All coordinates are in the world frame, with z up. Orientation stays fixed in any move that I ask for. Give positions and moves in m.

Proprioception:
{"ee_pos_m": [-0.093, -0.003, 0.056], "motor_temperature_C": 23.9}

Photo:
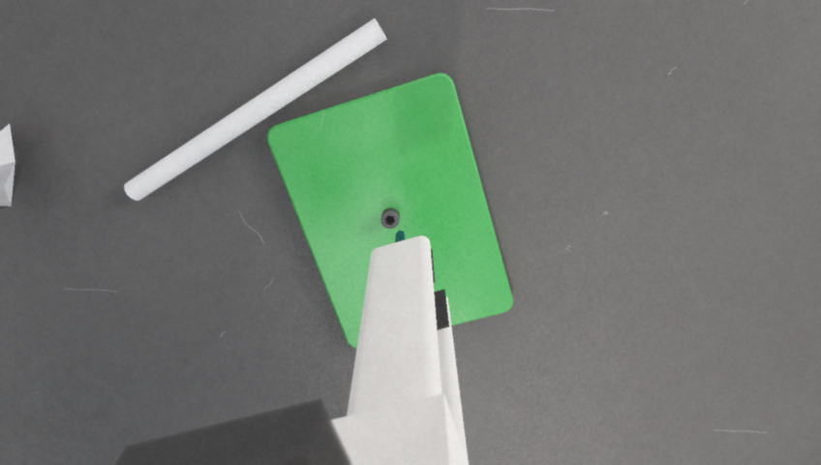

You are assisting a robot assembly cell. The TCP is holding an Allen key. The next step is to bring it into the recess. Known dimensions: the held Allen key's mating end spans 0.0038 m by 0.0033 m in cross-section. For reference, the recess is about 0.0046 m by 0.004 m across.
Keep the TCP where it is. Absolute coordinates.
[-0.093, -0.003, 0.056]
